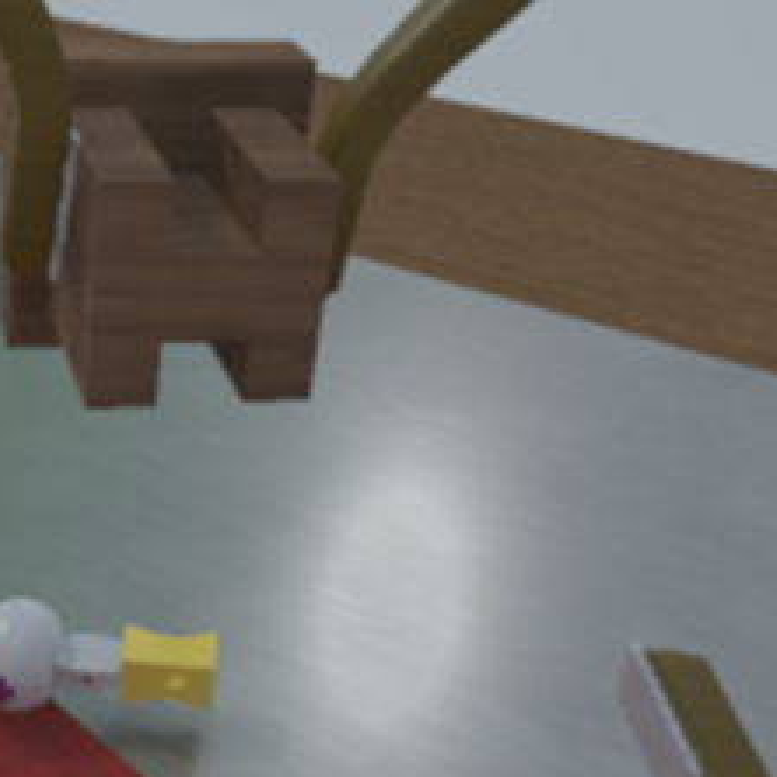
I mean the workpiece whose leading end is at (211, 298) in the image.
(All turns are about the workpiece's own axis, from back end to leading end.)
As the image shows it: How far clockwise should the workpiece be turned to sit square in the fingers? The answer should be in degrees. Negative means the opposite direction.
7
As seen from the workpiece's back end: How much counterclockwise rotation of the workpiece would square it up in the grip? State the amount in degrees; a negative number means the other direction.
7
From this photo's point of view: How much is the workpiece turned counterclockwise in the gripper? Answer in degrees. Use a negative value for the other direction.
7
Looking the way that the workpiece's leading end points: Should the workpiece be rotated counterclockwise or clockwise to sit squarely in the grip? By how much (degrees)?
counterclockwise, 7 degrees
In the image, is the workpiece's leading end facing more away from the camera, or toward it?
toward
